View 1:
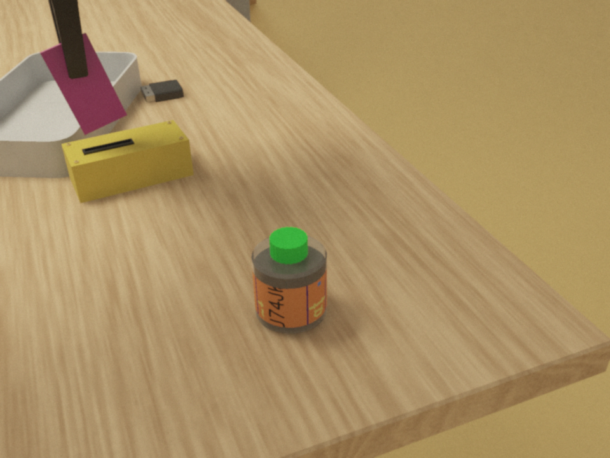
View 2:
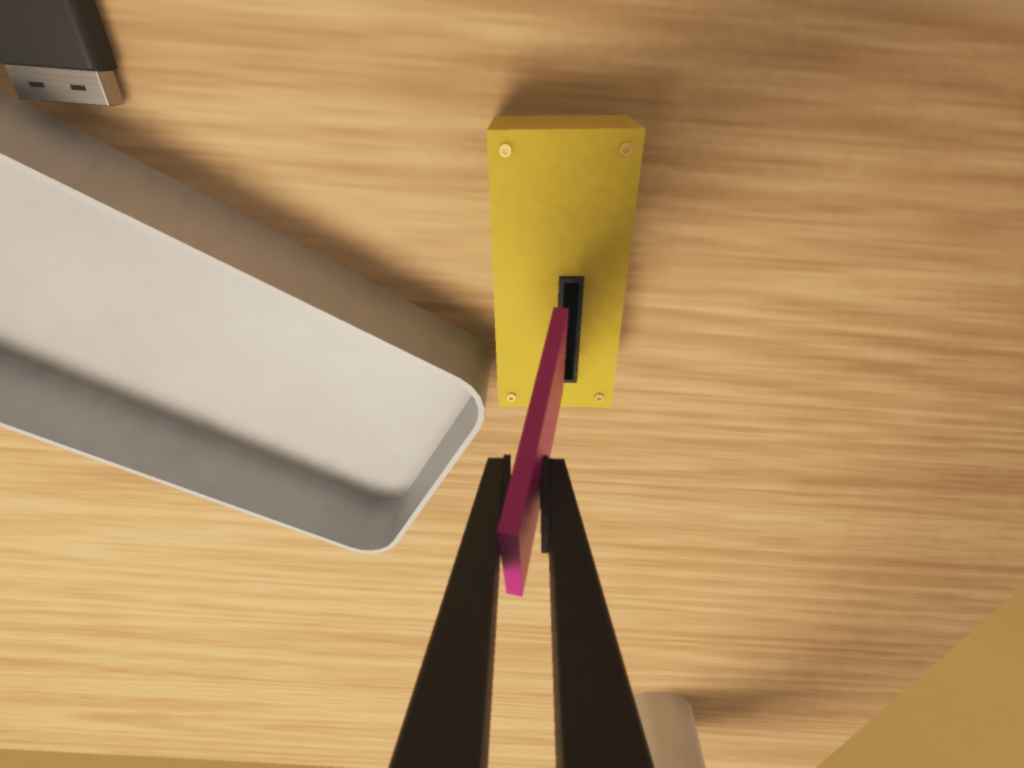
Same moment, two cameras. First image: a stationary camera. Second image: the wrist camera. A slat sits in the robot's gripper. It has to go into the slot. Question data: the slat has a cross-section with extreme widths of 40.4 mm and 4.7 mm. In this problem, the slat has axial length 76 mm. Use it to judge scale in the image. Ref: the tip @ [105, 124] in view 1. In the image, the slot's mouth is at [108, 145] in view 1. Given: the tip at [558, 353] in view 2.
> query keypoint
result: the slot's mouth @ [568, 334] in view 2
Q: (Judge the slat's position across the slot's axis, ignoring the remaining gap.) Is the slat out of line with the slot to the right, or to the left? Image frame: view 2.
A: left

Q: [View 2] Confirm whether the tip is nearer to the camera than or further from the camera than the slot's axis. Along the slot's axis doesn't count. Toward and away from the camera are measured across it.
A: nearer

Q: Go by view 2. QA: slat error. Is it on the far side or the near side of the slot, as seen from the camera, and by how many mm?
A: Near side, 3.0 mm

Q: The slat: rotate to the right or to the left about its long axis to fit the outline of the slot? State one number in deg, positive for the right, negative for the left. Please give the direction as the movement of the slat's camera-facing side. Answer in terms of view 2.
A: -1

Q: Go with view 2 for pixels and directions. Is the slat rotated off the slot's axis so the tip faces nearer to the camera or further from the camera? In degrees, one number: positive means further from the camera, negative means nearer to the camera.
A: -13

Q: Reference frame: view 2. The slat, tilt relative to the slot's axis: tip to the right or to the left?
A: right

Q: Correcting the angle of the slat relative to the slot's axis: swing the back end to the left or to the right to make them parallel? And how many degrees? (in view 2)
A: right, 13 degrees
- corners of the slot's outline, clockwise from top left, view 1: [83, 149], [130, 138], [131, 141], [85, 151]
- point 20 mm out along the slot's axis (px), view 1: [103, 124]
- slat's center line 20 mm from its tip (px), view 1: [95, 103]
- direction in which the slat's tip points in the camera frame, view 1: [0.32, 0.81, 0.49]
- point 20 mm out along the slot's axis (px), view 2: [572, 362]
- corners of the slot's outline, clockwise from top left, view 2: [563, 283], [579, 282], [573, 380], [559, 380]
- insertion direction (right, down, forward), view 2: [0.03, -0.58, 0.82]
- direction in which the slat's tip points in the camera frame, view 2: [0.21, -0.75, 0.63]
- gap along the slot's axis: 17.5 mm
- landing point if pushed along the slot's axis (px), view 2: [556, 328]
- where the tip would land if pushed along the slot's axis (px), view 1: [109, 142]
